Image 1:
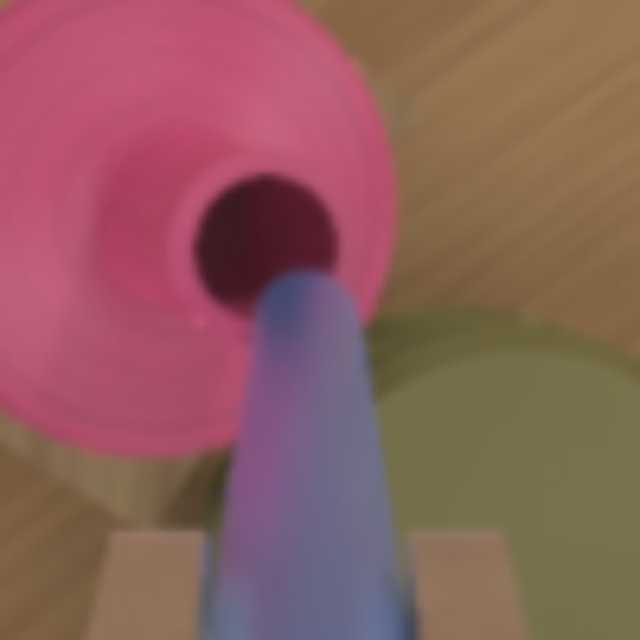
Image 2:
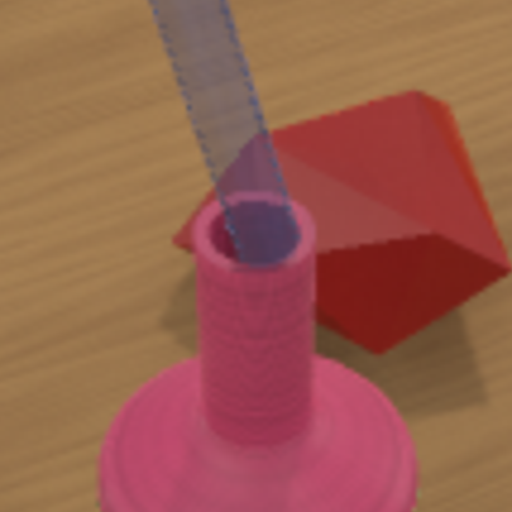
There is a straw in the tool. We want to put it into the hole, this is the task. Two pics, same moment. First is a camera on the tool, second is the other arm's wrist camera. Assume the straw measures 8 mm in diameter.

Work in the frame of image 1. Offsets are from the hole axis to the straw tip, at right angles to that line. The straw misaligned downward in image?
Yes
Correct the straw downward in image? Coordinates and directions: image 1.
No
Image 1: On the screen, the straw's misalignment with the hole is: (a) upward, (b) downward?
(b) downward
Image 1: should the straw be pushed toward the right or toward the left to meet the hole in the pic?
toward the left
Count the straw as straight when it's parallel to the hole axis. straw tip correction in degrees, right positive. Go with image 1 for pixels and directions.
-14
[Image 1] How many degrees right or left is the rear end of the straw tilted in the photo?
14° left.
